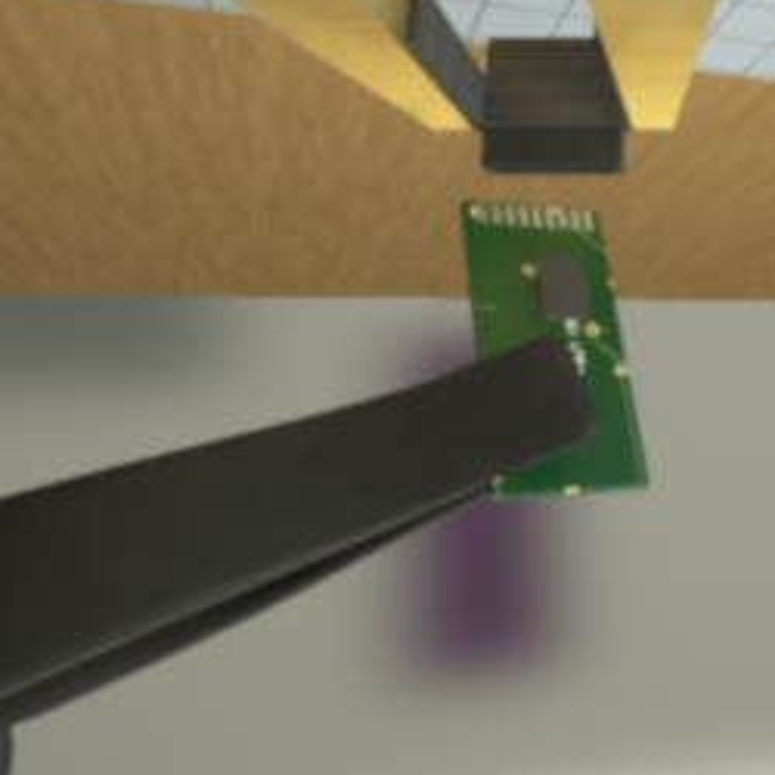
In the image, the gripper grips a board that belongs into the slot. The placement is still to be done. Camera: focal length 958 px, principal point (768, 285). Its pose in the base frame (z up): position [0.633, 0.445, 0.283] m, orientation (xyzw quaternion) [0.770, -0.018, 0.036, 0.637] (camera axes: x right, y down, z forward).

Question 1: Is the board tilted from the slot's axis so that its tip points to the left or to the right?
left

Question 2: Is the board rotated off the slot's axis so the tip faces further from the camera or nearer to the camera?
further

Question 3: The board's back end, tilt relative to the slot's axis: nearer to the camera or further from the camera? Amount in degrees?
19° nearer

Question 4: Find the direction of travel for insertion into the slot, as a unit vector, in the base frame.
[0.07, -0.01, -1.00]

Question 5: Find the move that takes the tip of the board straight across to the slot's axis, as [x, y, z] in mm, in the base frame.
[-0.9, -19.2, 0.2]

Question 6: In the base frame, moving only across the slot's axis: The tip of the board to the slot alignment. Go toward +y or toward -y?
-y

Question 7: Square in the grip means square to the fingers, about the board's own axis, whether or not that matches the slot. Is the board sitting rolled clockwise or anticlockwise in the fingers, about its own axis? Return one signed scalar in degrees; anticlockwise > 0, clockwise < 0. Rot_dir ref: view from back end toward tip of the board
-31

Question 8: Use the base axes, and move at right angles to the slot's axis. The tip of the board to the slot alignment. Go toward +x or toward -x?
-x

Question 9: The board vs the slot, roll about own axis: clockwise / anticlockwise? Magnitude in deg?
29° clockwise

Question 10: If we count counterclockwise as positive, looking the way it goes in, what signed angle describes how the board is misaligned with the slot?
-29°

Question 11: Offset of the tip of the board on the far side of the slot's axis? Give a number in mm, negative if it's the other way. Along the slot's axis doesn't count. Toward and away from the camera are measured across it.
-18.9

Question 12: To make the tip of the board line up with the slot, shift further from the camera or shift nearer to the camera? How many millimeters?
18.9 mm further
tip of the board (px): (531, 207)
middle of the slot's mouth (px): (553, 170)
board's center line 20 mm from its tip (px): (548, 323)
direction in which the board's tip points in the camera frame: [-0.24, -0.85, 0.46]
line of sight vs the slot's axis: 72°
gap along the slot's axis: 12.3 mm
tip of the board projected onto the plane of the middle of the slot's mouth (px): (534, 130)
